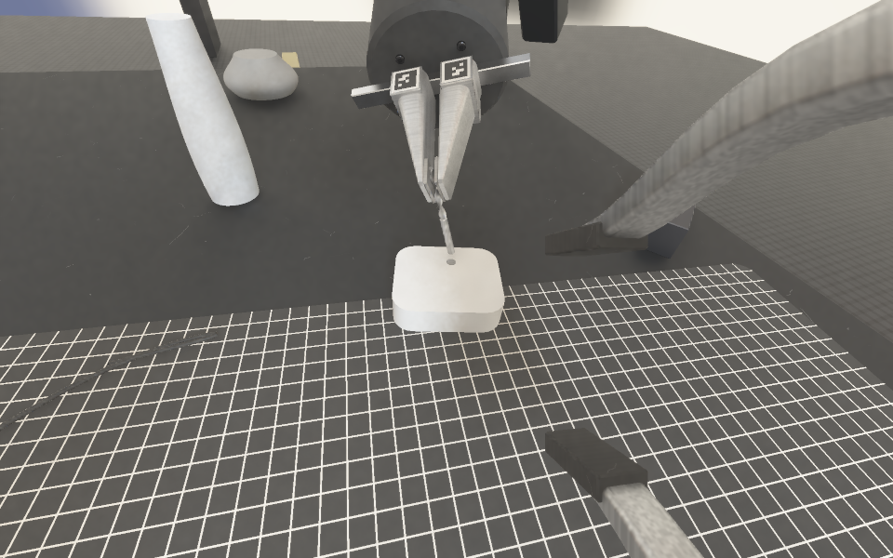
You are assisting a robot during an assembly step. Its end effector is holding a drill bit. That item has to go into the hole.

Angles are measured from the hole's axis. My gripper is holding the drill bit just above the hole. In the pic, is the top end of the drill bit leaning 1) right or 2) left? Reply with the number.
2
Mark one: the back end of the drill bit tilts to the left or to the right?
left
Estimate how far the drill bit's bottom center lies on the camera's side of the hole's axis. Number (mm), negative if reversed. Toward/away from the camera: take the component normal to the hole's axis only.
-7.3
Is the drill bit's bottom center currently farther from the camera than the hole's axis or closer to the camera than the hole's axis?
Farther
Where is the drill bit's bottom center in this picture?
(451, 252)
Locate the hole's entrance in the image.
(451, 261)
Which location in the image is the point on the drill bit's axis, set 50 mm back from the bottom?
(432, 173)
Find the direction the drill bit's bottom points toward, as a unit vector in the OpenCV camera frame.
[0.20, 0.74, 0.64]
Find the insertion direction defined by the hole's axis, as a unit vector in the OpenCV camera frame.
[-0.07, 0.72, 0.69]
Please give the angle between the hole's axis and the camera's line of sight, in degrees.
49°
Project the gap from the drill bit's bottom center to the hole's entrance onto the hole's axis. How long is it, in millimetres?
0.8 mm
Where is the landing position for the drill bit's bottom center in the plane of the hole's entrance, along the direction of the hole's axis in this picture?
(451, 253)
